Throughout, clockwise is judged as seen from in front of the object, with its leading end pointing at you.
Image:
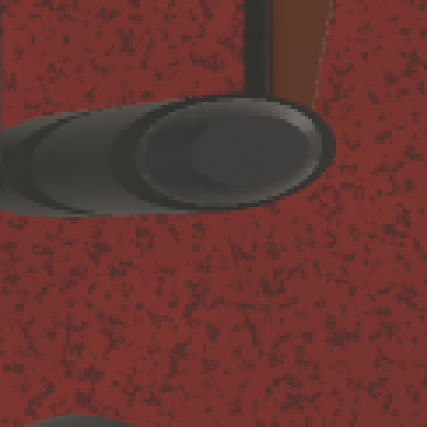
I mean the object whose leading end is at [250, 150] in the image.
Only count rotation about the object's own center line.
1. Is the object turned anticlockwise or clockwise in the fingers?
Anticlockwise
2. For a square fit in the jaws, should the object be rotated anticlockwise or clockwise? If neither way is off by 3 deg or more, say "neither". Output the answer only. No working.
Clockwise
